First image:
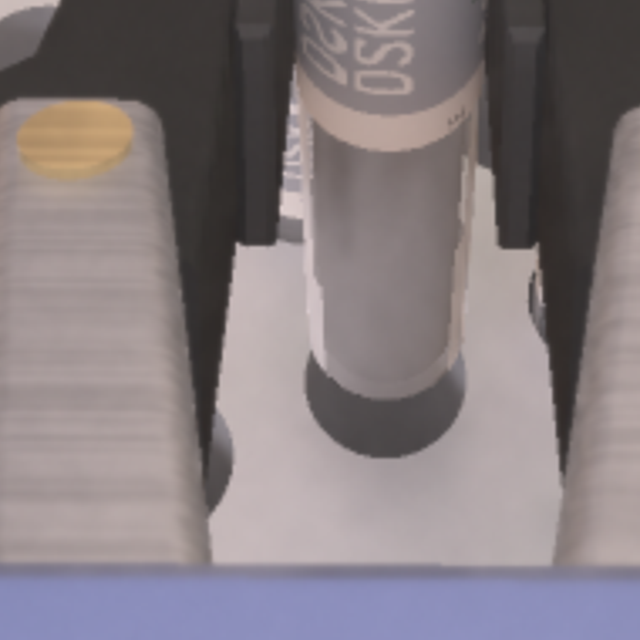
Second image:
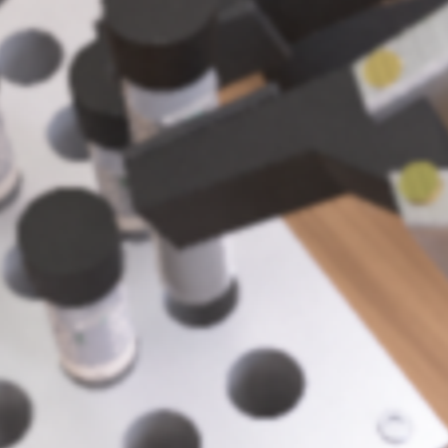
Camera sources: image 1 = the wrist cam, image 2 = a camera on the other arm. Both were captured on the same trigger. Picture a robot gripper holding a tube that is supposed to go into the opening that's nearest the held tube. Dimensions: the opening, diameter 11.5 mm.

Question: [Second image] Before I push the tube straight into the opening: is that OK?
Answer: Yes. It's lined up and straight, so push it straight in.
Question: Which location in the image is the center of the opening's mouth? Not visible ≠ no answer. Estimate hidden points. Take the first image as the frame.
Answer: (385, 378)
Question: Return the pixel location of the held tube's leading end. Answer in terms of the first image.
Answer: (386, 330)
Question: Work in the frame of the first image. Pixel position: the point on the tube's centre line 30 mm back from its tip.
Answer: (389, 79)
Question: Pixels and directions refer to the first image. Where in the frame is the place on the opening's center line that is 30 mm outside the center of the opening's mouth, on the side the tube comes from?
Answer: (388, 144)
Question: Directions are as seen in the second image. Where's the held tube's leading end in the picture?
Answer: (195, 273)
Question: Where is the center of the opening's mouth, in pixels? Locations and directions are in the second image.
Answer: (200, 294)
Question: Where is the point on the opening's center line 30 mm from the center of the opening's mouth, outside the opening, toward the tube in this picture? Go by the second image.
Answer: (186, 184)
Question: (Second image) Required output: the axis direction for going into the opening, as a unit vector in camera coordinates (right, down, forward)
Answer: [0.04, 0.52, 0.85]
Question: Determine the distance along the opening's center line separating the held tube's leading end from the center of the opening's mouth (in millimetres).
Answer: 6.3 mm
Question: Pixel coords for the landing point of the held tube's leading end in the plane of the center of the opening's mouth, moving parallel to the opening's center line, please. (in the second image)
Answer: (198, 294)
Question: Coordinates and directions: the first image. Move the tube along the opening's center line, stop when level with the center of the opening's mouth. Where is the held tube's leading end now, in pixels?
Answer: (385, 373)
